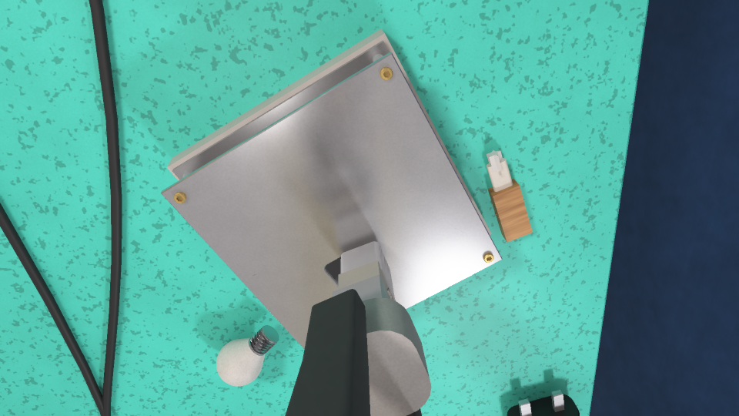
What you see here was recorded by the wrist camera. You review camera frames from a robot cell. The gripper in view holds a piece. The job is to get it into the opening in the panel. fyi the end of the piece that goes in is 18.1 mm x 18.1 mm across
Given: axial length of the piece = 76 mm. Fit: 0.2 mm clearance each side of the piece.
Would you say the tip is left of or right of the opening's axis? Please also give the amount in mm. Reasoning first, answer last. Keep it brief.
Tip at x=365, y=262, opening at x=350, y=271
Gap along the axis ≈ 3.8 mm
Pushed straight in, it lands at x=364, y=257
Its miss has a component of 16.2 px right
Scale that way ≈ 2.18 px/mm
Offset = 16.2 / 2.18 = 7.4 mm
=> right, 7.4 mm

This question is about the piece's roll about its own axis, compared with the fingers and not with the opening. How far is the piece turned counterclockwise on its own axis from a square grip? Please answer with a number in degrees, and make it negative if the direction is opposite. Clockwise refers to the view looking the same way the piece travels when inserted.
-3

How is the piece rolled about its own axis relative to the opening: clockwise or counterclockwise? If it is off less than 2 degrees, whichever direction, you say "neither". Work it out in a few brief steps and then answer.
Across its tip, its midline runs from x=348, y=269 to x=383, y=256
Matched to the opening, that would run from x=349, y=271 to x=382, y=253
So it's rolled about 9° clockwise
=> clockwise

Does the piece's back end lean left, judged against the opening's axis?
yes

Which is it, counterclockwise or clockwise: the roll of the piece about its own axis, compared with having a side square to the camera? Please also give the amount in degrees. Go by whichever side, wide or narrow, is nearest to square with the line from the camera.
counterclockwise, 18 degrees

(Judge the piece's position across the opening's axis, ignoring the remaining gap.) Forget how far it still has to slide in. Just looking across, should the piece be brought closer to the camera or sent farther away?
farther away

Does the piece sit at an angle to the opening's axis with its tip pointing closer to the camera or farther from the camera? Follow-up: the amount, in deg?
farther, 7 degrees

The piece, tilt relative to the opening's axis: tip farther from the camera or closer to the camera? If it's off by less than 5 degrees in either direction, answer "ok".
farther
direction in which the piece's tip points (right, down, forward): [-0.04, -0.38, 0.92]
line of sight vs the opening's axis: 36 degrees
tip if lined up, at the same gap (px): x=351, y=276
